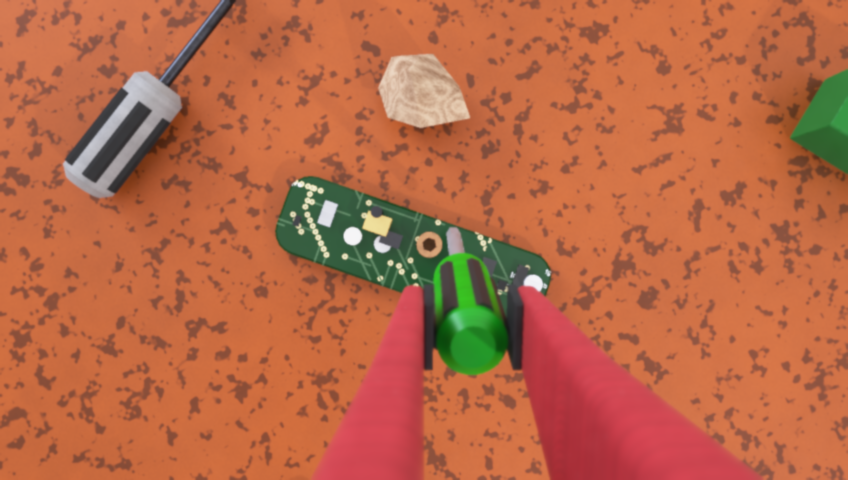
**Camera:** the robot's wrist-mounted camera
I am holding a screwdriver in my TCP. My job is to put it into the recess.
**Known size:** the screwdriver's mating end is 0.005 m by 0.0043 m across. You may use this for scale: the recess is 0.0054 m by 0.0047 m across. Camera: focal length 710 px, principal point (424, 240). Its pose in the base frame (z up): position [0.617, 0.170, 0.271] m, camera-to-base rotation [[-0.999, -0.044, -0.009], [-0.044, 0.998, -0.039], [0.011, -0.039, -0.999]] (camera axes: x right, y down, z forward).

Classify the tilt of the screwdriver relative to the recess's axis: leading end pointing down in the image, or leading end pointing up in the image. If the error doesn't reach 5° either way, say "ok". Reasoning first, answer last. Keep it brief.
Leading end at (453, 233)
50 mm back along its center line: (460, 272)
If it were straight, that would be at (462, 224)
The difference has a component of 48.1 px down in the image
At about 3.46 px/mm, that's 48.1 / 3.46 = 13.9 mm
Its rear end leans asin(13.9 / 50) = 16° that way, so its leading end points up in the image
=> Up
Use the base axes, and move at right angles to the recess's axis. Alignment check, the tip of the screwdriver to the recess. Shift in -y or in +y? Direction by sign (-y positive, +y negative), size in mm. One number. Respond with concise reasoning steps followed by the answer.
Move right ≈ -8.5 mm, along [-1.00, -0.04, 0.00]
Move down in the image ≈ 4.0 mm, along [-0.04, 1.00, 0.00]
y: -8.5 × -0.04 + 4.0 × 1.0 = 4.3 mm
=> -4.3
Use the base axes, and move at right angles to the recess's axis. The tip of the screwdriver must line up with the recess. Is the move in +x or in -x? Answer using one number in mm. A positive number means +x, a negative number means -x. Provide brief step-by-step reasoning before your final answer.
Move right ≈ -8.5 mm, along [-1.00, -0.04, 0.00]
Move down in the image ≈ 4.0 mm, along [-0.04, 1.00, 0.00]
x: -8.5 × -1.0 + 4.0 × -0.04 = 8.3 mm
=> 8.3
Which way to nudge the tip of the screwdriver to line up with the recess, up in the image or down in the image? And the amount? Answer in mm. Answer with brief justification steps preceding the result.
Leading end at (453, 233), recess at (429, 244)
Gap along the axis ≈ 2.8 mm
Pushed straight in, it lands at (452, 233)
Its miss has a component of 11.1 px up in the image
Scale that way ≈ 2.76 px/mm
Offset = 11.1 / 2.76 = 4.0 mm
=> 4.0 mm down
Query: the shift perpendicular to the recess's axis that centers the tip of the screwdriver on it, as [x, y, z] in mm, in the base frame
[8.3, 4.4, 0.0]
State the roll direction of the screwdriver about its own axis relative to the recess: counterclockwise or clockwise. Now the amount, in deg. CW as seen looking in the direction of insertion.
19° counterclockwise
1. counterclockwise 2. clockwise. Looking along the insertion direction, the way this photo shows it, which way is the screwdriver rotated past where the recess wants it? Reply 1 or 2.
1
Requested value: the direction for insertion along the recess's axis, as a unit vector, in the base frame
[0.00, 0.00, -1.00]
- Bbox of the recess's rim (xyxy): [422, 237, 436, 251]
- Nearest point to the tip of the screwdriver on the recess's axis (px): (429, 244)
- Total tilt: 16°
